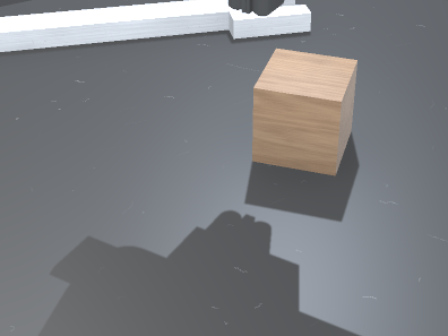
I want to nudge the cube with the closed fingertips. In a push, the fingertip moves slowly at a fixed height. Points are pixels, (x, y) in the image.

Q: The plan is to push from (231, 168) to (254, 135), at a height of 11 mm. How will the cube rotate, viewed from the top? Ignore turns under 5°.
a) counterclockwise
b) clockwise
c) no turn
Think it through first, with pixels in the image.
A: In the image, it goes mostly up.
The center of mass is at (305, 110). Projected to the push's height, it's at (304, 129).
The push's line passes left of the center of mass.
Pushing up, left of the center of mass, turns it clockwise.
Answer: b
